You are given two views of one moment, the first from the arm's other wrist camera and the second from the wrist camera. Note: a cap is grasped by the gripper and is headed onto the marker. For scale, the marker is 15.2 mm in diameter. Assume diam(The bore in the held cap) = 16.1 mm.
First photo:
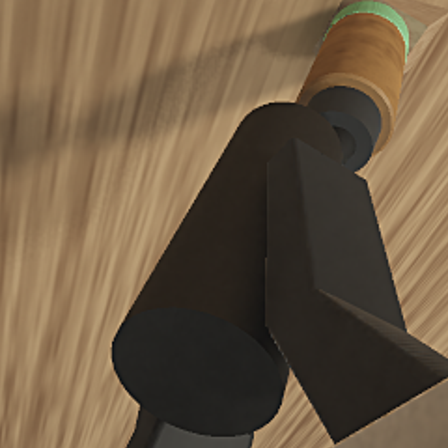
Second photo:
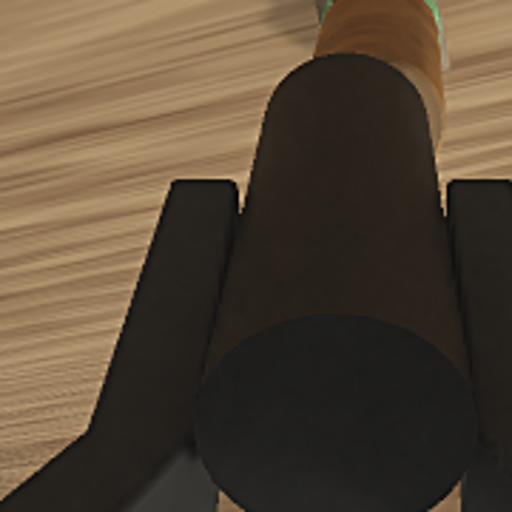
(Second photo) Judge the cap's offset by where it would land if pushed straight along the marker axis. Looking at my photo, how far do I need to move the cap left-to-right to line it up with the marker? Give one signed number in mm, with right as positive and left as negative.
+3.1 mm
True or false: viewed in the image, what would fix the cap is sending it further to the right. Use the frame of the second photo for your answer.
True
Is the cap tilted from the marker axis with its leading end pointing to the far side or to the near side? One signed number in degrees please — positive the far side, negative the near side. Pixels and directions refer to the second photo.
+1
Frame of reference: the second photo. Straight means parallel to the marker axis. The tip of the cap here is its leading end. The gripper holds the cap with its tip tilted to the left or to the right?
The tip is tilted to the left.
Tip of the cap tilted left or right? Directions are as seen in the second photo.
Left
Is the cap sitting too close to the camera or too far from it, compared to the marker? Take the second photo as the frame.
Too close
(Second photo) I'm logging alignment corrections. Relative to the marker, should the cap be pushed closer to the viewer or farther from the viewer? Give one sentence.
It should be pushed farther from the viewer.
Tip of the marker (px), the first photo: (330, 161)
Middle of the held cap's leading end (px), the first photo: (287, 150)
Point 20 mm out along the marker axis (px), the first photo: (307, 233)
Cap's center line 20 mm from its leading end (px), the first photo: (260, 217)
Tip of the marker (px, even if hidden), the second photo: (367, 176)
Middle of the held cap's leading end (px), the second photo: (346, 129)
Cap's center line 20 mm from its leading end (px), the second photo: (343, 217)
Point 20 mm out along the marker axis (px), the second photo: (358, 269)
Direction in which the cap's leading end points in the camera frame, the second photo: [0.00, -0.38, 0.92]
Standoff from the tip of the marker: 2.3 mm
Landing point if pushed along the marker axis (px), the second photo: (347, 121)
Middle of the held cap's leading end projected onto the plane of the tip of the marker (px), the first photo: (290, 144)
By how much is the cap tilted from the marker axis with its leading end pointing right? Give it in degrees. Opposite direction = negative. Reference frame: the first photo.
-1
